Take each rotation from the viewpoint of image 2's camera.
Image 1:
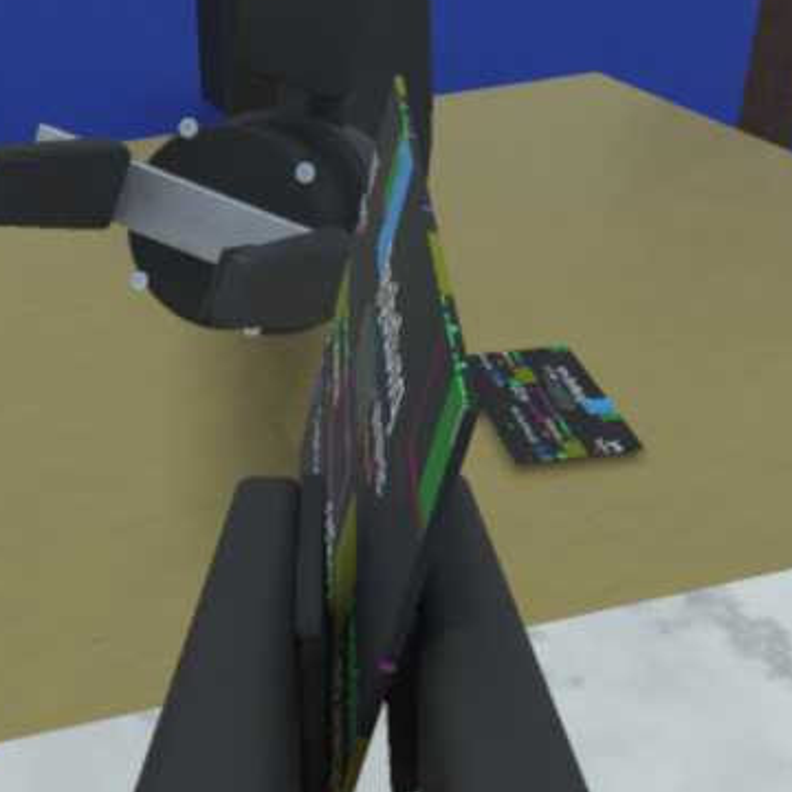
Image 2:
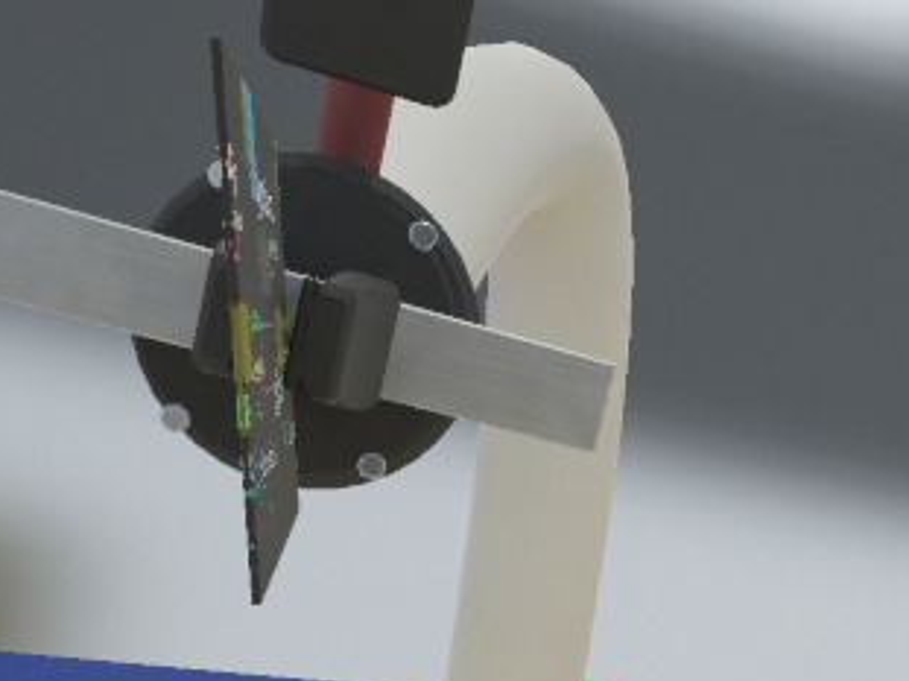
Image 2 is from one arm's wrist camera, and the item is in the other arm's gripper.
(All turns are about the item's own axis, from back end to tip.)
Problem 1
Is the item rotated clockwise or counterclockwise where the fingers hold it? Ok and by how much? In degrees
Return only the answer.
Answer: 15 degrees counterclockwise

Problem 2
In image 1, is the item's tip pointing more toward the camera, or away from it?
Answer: Away
